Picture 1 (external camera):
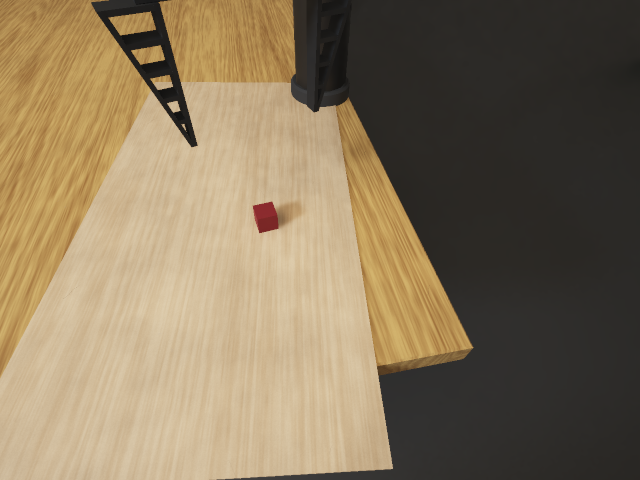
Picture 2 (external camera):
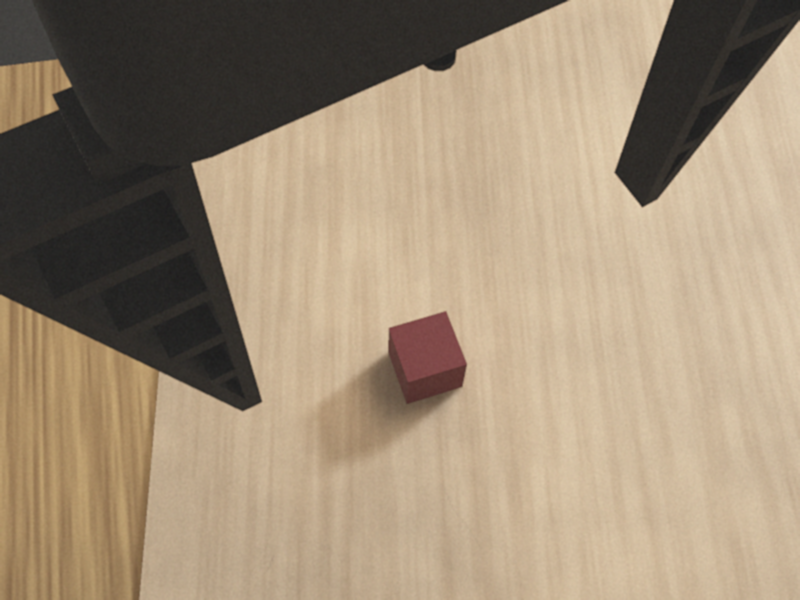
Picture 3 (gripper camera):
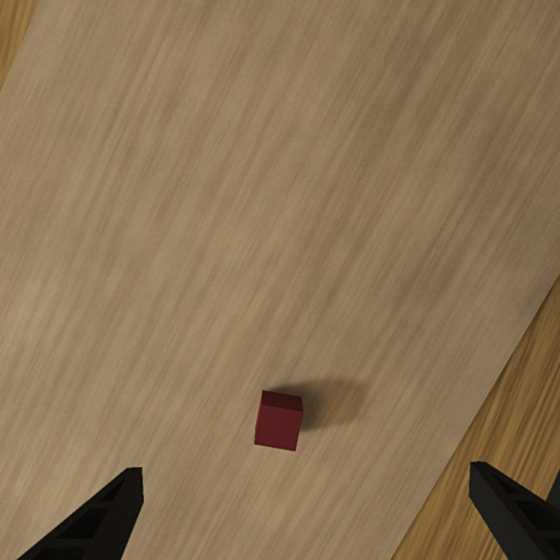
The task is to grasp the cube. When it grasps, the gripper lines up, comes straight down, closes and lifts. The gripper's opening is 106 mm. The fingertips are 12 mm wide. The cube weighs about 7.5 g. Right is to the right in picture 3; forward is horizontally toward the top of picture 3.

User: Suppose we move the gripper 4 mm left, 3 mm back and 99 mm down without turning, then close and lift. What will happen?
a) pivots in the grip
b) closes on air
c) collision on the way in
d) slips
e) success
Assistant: d

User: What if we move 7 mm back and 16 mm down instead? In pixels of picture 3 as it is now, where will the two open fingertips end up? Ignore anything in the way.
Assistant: (153, 478) and (451, 473)

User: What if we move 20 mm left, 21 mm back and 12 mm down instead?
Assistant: (96, 524) and (397, 518)
